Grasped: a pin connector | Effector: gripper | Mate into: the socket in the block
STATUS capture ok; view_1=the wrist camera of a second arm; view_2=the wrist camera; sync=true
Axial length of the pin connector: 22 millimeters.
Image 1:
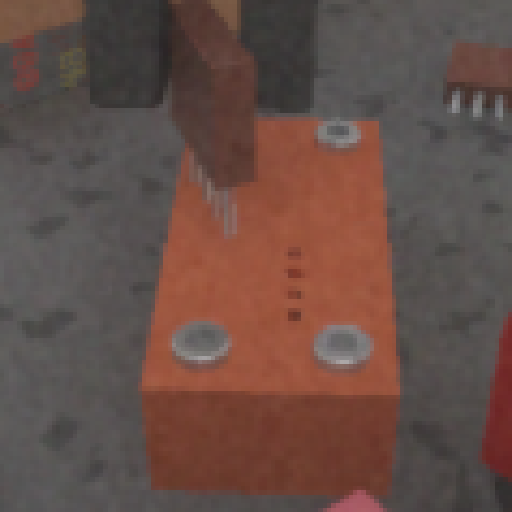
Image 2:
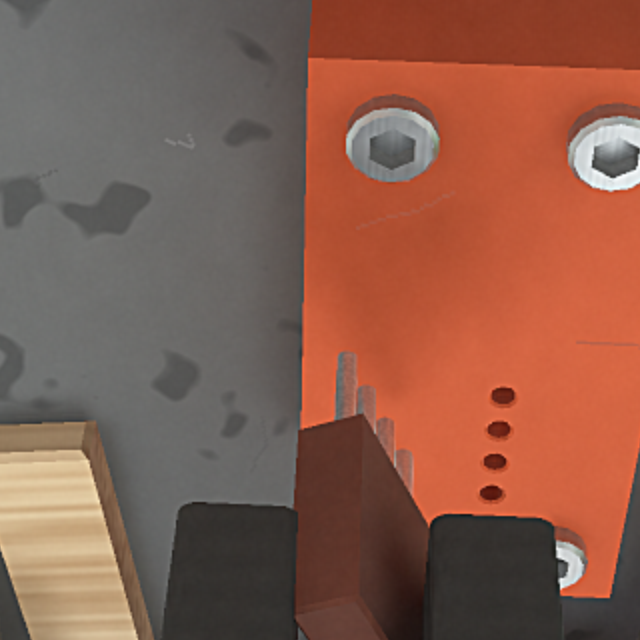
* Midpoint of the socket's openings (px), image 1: (294, 282)
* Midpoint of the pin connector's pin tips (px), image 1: (213, 207)
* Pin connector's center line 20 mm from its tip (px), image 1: (208, 46)
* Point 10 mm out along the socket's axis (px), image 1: (296, 205)
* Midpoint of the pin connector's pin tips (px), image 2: (375, 407)
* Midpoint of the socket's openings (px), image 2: (497, 447)
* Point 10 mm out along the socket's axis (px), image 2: (503, 553)
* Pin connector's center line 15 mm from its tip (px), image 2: (372, 582)
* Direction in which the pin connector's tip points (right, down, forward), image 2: [0.05, -0.65, 0.76]
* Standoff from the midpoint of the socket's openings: 4.1 mm
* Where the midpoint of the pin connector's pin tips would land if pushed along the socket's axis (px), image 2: (376, 366)
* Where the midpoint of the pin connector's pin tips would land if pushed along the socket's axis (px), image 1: (214, 236)
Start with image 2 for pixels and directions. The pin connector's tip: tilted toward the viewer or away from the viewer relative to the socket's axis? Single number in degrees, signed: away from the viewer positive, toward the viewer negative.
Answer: -1
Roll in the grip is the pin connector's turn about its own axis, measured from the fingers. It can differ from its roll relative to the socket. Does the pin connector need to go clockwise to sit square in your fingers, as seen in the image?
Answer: Yes
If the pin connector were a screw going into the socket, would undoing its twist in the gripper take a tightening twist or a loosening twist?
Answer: It would take a tightening twist of 24 degrees.
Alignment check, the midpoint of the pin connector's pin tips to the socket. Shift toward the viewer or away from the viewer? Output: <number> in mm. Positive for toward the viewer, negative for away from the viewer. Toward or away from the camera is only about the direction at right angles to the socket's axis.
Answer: -8.5
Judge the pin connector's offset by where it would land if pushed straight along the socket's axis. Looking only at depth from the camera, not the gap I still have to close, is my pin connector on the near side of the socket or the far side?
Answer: It's on the near side.
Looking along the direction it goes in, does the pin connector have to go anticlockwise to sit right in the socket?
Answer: No
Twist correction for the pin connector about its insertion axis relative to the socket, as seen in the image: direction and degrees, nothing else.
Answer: clockwise 24°
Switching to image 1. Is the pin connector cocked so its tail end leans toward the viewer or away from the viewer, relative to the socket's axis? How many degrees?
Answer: Toward, 1°
